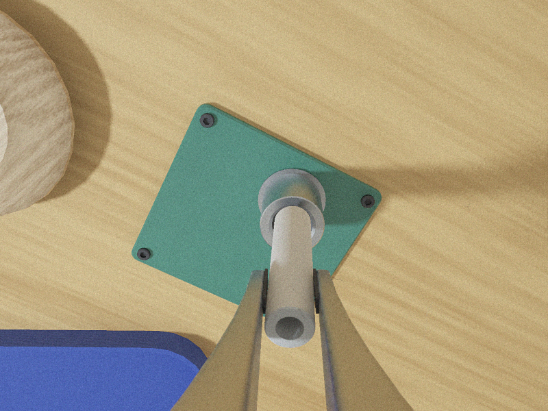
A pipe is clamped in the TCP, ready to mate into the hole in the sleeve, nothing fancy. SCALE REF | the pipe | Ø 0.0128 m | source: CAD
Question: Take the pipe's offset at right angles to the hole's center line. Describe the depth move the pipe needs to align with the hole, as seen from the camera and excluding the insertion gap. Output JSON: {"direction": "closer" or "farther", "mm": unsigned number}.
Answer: {"direction": "farther", "mm": 5.1}

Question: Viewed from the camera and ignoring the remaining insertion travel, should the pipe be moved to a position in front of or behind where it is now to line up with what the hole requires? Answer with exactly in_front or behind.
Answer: behind

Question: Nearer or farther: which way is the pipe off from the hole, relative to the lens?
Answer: Nearer
